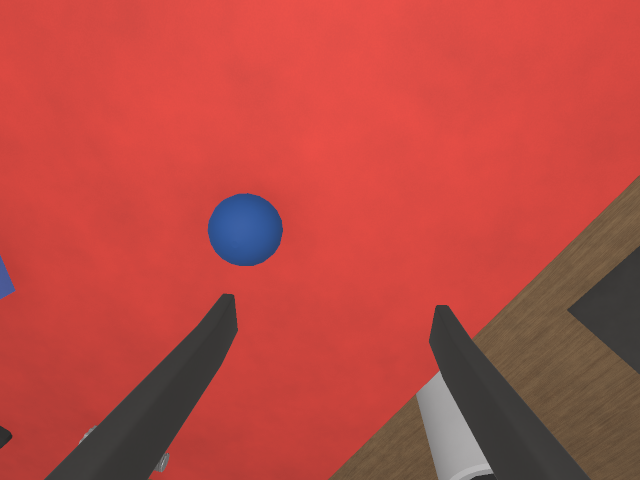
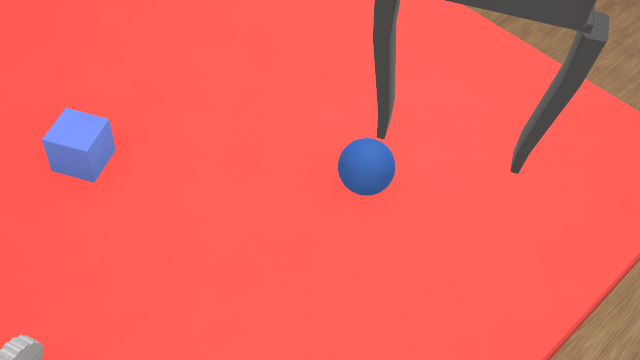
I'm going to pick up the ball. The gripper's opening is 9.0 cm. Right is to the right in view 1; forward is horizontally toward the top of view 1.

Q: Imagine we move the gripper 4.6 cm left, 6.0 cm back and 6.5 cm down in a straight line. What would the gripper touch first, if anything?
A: Nothing
